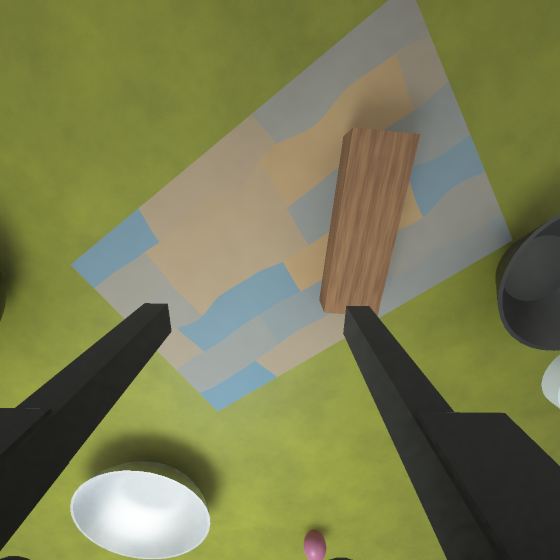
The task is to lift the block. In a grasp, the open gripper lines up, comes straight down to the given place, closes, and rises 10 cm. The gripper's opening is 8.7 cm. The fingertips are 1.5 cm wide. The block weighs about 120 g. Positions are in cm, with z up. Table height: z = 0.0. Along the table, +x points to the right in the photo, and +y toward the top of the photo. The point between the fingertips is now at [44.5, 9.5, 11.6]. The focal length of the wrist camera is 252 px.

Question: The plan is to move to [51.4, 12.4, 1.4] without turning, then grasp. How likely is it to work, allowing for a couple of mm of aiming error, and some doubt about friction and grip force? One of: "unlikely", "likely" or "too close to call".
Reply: likely

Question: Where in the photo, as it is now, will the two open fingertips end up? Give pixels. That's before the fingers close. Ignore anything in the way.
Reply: [296, 230] and [398, 231]

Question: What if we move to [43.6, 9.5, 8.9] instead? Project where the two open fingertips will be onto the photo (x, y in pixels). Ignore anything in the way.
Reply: [174, 295] and [318, 297]

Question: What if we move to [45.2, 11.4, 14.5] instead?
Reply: [151, 304] and [386, 307]

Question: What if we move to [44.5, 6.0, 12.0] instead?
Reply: [177, 378] and [340, 380]

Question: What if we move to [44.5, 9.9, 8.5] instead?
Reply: [190, 286] and [332, 288]
